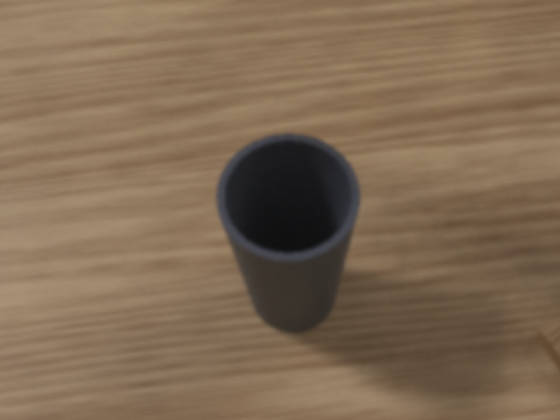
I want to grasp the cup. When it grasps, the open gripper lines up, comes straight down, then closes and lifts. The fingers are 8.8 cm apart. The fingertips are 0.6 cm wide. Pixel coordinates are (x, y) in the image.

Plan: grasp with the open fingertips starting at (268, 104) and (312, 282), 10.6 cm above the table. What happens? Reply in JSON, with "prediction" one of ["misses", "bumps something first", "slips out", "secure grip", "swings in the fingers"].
{"prediction": "misses"}
